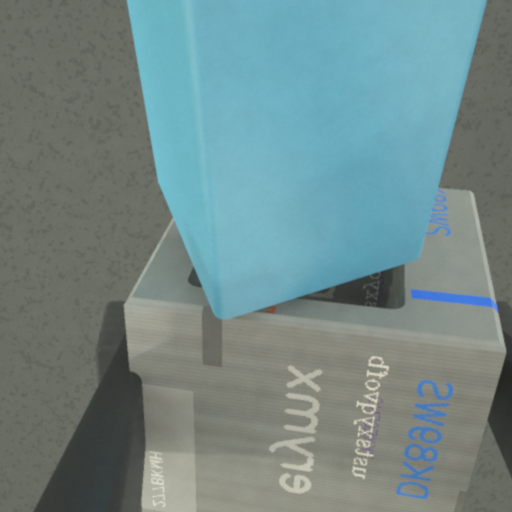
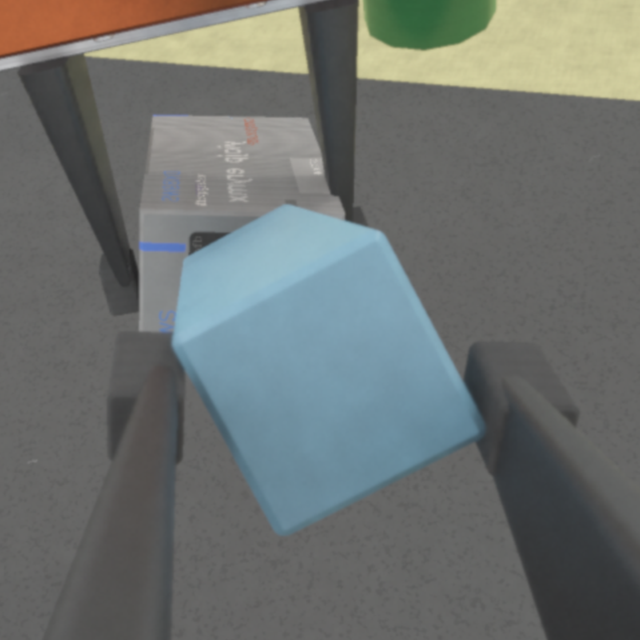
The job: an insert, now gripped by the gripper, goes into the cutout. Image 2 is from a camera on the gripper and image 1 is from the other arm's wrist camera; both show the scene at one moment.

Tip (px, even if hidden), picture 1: (280, 219)
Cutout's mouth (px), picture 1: (303, 243)
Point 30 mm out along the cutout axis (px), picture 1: (318, 40)
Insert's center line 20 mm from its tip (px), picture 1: (282, 106)
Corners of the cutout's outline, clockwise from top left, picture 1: (226, 193), (403, 208), (405, 310), (184, 285)
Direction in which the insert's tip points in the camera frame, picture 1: [0.08, 0.61, 0.79]
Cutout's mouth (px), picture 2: (247, 288)
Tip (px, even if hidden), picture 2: (263, 283)
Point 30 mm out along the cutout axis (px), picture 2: (254, 348)
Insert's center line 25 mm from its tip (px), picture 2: (271, 297)
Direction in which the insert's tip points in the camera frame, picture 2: [0.06, -0.10, 0.99]
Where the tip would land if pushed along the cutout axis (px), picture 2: (261, 273)
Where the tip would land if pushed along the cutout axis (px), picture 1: (278, 255)
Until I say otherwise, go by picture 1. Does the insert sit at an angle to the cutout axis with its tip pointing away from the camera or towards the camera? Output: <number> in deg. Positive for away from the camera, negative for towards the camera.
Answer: 19
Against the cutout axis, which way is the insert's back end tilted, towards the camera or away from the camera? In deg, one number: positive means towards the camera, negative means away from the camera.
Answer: 19
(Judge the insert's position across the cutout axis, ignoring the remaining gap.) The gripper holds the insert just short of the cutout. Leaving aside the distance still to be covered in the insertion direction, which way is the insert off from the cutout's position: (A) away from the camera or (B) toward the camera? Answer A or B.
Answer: B
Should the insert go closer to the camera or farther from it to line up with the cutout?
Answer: Farther
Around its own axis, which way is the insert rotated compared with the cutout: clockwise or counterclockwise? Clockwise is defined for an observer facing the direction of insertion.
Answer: Counterclockwise
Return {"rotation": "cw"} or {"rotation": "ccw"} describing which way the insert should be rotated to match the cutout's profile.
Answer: {"rotation": "cw"}
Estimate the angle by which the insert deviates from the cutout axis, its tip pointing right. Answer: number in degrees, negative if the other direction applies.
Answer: 1
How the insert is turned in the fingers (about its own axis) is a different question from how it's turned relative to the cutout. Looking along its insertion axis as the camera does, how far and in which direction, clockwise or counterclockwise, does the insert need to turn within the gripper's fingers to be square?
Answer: It needs to turn 30° clockwise in the fingers.
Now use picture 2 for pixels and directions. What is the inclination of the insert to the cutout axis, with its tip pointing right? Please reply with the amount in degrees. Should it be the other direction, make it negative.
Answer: -3
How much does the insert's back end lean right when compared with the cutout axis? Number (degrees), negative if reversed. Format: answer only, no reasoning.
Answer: 3
